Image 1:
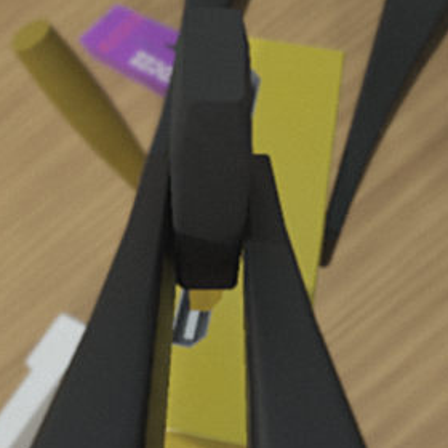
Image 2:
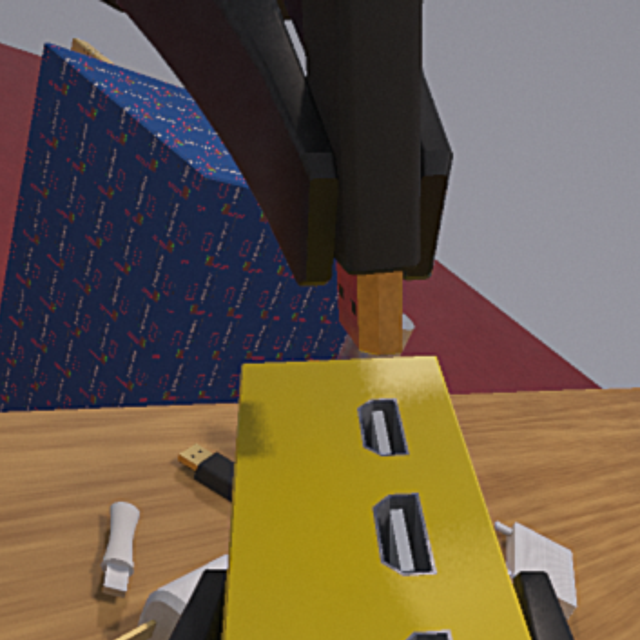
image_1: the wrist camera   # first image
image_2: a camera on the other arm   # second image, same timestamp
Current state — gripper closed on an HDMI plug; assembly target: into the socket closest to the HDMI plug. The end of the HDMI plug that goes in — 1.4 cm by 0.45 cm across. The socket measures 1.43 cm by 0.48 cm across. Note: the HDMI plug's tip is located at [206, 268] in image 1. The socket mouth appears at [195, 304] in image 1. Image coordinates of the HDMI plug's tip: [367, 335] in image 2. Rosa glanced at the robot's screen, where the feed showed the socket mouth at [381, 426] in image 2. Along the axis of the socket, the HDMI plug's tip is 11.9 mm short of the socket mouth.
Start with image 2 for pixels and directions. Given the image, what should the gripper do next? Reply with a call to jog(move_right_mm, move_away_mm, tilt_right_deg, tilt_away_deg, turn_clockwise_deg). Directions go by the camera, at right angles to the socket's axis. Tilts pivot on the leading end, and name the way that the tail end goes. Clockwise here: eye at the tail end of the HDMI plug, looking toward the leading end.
jog(1.7, 0.2, 1, -3, 10)
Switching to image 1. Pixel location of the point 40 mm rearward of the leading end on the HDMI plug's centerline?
[212, 73]
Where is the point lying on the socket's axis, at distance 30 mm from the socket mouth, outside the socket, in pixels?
[195, 190]
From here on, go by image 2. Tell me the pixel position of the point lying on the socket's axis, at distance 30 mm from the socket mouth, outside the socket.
[381, 159]
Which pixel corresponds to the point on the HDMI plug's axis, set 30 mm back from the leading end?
[358, 11]
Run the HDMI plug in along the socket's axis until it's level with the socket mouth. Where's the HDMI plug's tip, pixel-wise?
[368, 426]
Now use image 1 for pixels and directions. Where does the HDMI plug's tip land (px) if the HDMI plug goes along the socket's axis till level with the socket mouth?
[205, 306]
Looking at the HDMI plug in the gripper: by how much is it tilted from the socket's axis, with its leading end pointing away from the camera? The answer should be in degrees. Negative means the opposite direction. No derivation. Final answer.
3
